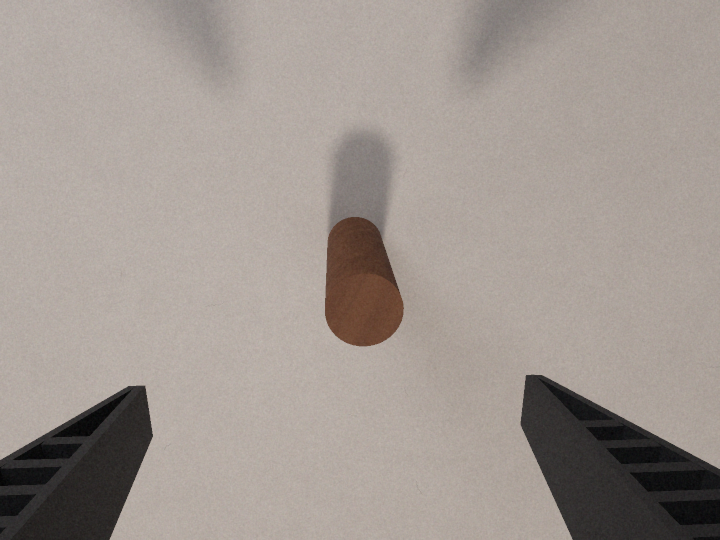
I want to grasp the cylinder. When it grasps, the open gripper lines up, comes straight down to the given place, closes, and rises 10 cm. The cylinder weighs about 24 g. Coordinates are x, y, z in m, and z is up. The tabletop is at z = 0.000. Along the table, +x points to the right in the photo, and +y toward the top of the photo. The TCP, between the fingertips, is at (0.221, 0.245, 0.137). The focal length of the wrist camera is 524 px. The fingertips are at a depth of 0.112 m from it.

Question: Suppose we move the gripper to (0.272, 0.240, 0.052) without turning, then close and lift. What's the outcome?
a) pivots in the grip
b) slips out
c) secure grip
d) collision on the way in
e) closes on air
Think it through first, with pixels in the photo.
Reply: Open fingertips: (366, 288) and (578, 283)
Their height above the table: 0.052 m
Way in: a finger hits the cylinder at (360, 333).
Answer: d
